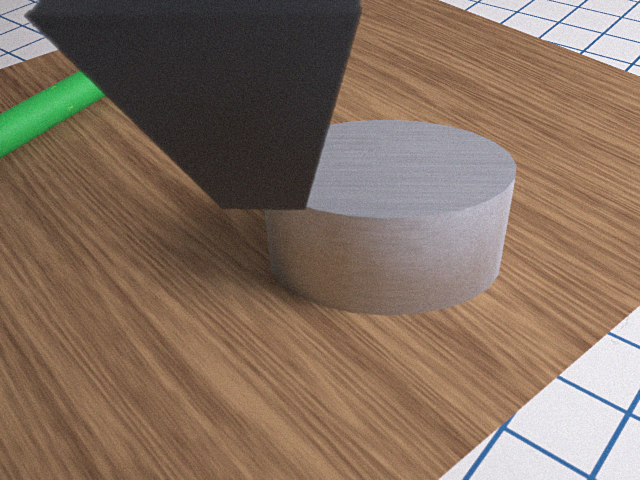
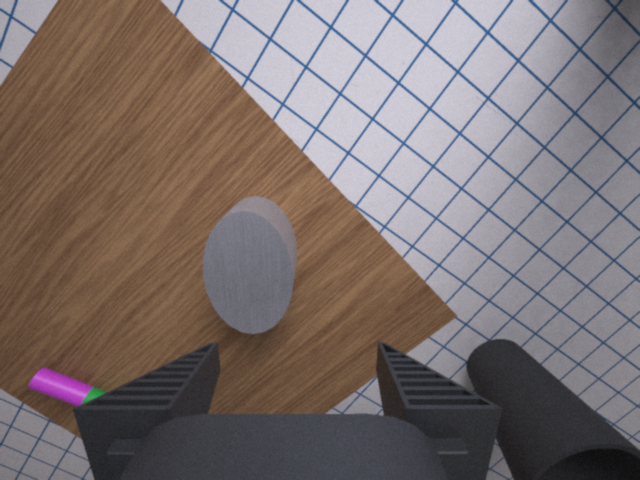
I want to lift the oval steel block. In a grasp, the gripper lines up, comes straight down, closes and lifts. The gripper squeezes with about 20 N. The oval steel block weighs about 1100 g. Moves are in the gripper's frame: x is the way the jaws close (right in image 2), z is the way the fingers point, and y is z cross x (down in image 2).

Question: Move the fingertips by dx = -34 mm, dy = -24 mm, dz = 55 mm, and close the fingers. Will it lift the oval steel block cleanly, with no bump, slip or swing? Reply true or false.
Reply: true
